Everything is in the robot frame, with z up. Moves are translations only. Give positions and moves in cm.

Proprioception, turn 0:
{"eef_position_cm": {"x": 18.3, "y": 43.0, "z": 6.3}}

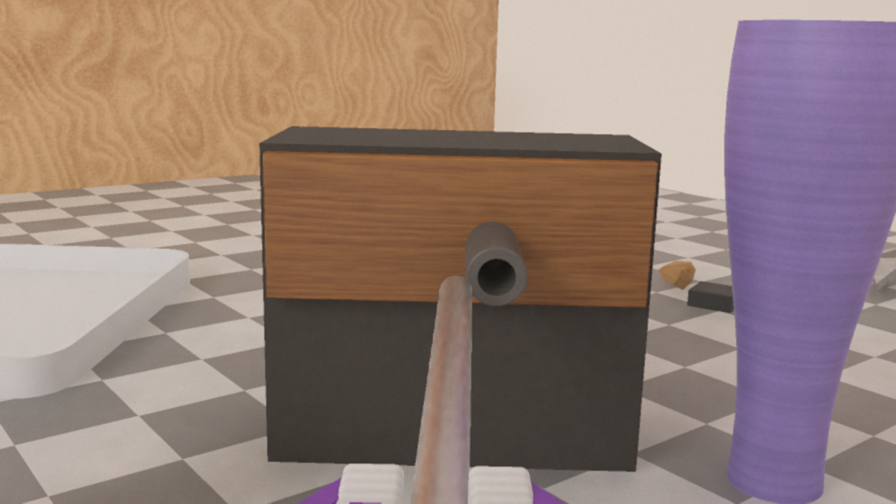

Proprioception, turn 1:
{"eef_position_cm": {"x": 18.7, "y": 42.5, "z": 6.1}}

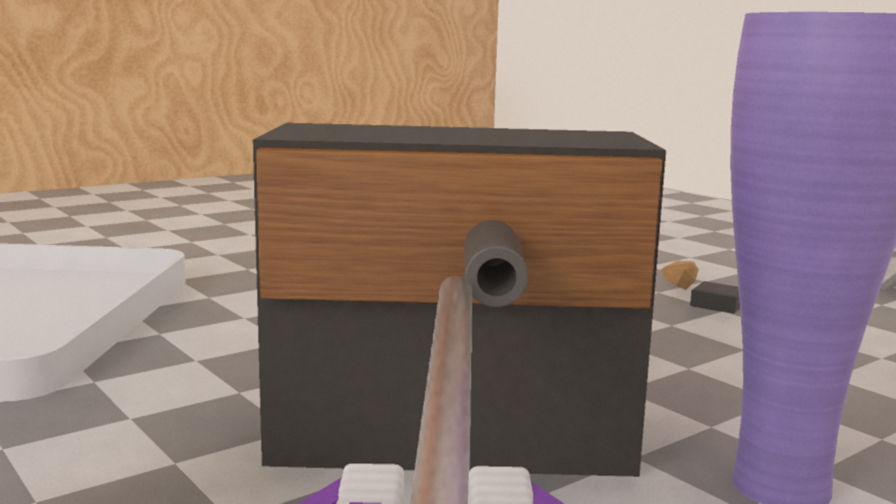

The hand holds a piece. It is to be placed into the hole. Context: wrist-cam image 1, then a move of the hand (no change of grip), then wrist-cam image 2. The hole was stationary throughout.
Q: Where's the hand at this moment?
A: {"x": 18.7, "y": 42.5, "z": 6.1}
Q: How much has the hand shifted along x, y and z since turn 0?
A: {"x": 0.4, "y": -0.5, "z": -0.2}
